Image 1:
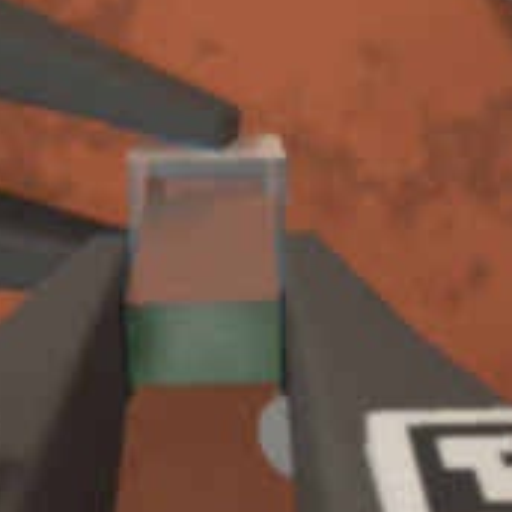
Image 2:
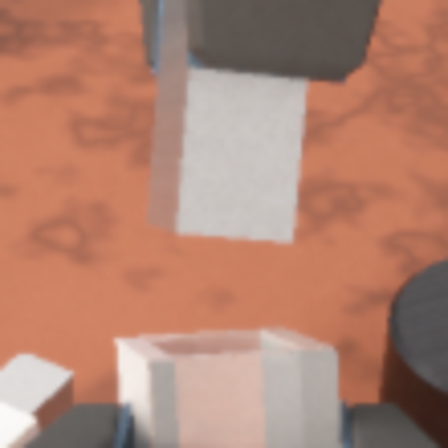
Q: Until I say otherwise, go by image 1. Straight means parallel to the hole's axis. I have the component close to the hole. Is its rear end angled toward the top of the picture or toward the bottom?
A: Bottom
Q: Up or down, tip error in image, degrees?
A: Up 7.9°
